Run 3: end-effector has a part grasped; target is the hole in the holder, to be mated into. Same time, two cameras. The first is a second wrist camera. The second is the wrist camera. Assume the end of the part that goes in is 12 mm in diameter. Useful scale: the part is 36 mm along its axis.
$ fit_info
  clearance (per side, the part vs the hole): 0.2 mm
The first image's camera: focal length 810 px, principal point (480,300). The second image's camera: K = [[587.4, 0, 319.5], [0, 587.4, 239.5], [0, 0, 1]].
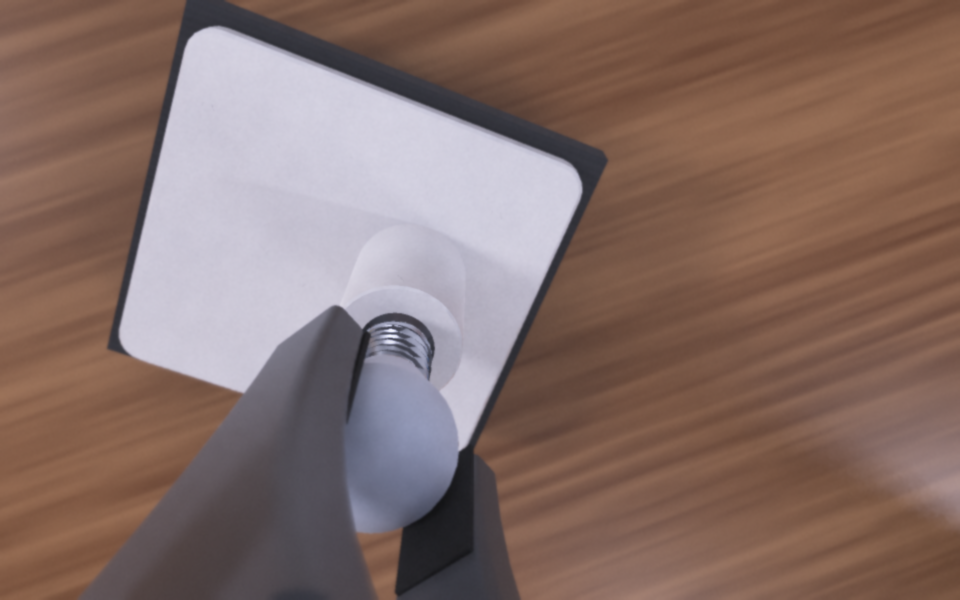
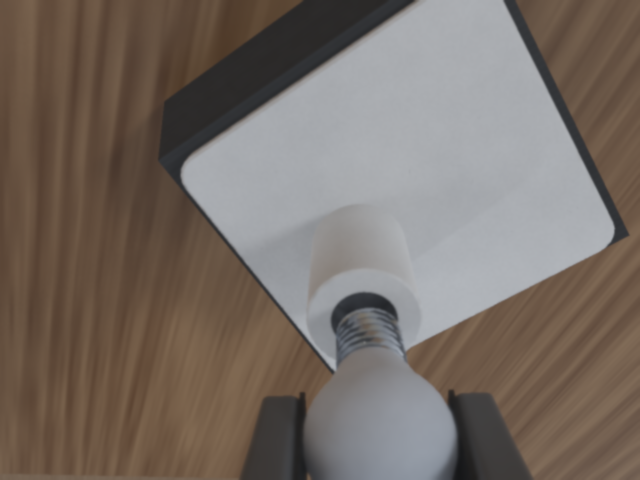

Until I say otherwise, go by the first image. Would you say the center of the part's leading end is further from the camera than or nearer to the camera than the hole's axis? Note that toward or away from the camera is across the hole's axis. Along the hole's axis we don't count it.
Nearer
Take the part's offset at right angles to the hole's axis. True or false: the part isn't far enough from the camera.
True
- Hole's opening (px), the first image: (396,347)
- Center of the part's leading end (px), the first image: (394,353)
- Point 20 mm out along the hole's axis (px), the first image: (382,415)
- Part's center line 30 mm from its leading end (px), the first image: (370,467)
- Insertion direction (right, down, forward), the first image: [0.00, -0.41, 0.91]
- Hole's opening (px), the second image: (364,320)
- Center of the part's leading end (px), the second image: (368,334)
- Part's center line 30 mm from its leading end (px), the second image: (381,467)
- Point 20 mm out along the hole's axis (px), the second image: (370,394)
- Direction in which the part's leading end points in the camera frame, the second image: [0.02, -0.44, 0.90]
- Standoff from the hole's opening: 3.5 mm
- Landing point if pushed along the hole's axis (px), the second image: (367,323)
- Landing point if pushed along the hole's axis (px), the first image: (396,342)
